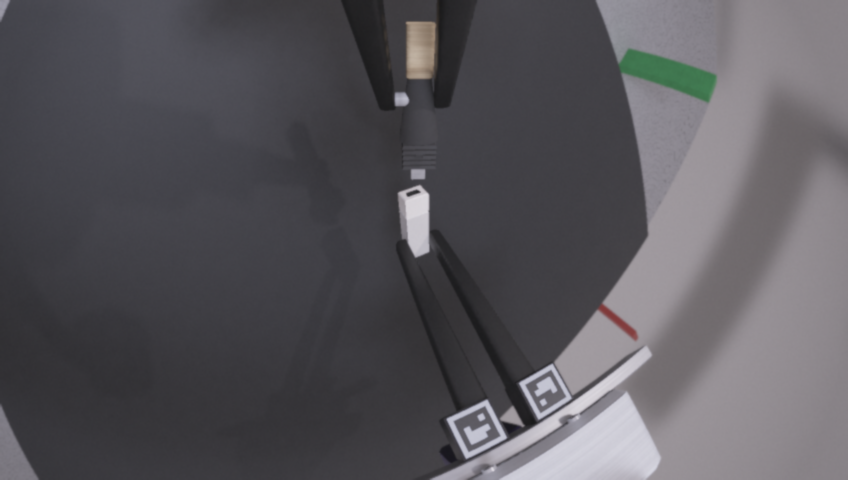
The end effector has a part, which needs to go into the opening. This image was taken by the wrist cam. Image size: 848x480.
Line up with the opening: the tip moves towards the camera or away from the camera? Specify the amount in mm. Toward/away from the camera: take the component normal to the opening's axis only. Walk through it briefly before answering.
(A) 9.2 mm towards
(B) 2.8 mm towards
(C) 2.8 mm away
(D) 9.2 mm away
Tip at [417, 177], opening at [413, 192]
Gap along the axis ≈ 5.3 mm
Pushed straight in, it lands at [418, 188]
Its miss has a component of 4.2 px away from the camera
Scale that way ≈ 1.52 px/mm
Offset = 4.2 / 1.52 = 2.8 mm
Final answer: B
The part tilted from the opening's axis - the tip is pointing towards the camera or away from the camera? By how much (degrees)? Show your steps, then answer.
Tip at [417, 177]
50 mm back along its center line: [420, 50]
If it were straight, that would be at [413, 49]
The difference has a component of 0.4 px towards the camera
At about 0.65 px/mm, that's 0.4 / 0.65 = 0.6 mm
Its back end leans asin(0.6 / 50) = 1° that way, so its tip points away from the camera
Final answer: Away, 1 deg
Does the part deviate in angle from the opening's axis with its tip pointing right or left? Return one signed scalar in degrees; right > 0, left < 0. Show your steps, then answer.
Tip at [417, 177]
50 mm back along its center line: [420, 50]
If it were straight, that would be at [413, 49]
The difference has a component of 6.5 px right
At about 3.25 px/mm, that's 6.5 / 3.25 = 2.0 mm
Its back end leans asin(2.0 / 50) = 2° that way, so its tip points left
Final answer: -2
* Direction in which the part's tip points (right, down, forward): [-0.02, 0.67, 0.74]
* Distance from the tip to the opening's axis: 3.5 mm
